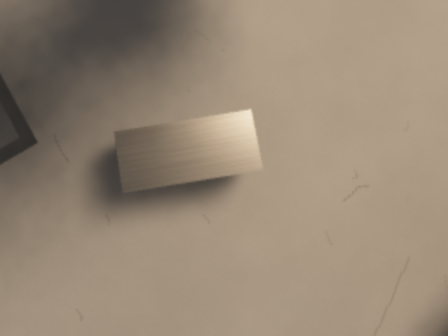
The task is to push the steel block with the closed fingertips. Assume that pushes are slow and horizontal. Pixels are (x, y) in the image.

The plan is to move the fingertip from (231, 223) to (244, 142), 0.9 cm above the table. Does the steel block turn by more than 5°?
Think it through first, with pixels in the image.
In the image, it goes mostly up.
The center of mass is at (184, 153).
The push's line passes right of the center of mass.
Pushing up, right of the center of mass, turns it counterclockwise.
Answer: Yes.
